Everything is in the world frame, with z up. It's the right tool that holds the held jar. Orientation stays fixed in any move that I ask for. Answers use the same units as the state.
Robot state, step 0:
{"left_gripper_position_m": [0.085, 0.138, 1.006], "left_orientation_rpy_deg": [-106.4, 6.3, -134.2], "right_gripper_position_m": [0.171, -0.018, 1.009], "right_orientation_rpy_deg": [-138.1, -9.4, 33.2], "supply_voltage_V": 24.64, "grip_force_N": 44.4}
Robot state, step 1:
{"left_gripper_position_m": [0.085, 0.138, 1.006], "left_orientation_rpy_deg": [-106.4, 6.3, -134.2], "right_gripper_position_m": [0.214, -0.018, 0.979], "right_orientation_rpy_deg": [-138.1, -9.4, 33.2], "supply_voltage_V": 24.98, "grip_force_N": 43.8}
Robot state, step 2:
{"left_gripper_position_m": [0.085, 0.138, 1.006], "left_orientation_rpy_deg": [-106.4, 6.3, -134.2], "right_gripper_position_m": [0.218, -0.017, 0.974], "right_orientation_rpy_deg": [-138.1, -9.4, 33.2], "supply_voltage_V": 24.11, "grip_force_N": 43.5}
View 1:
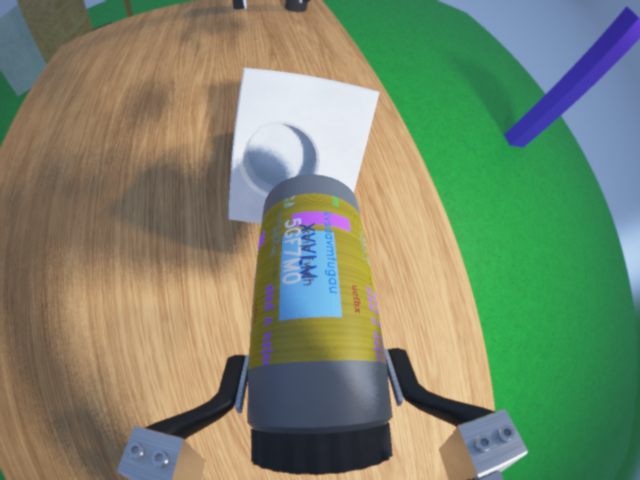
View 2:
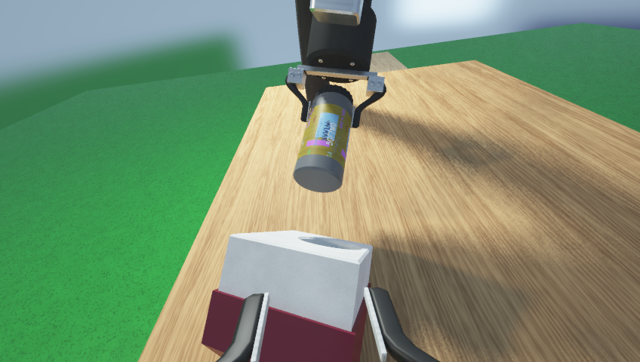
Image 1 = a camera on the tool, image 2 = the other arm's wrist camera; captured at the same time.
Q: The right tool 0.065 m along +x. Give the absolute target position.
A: [0.283, -0.017, 0.974]

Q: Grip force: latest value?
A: 43.5 N

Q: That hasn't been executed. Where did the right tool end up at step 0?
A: [0.171, -0.018, 1.009]
